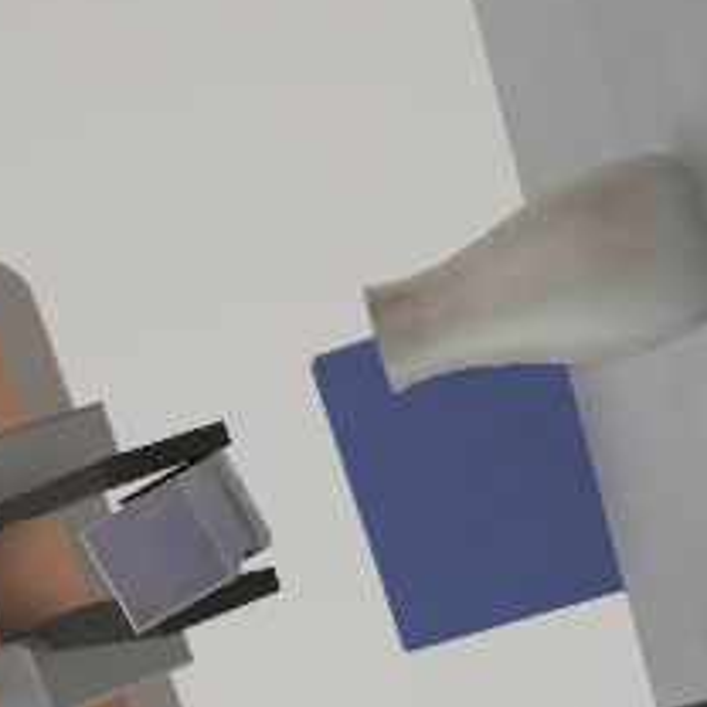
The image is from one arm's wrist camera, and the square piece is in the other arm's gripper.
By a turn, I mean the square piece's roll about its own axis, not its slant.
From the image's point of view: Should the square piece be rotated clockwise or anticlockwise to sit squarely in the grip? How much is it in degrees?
11 degrees clockwise
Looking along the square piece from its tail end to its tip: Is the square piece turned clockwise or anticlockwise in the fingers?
Clockwise
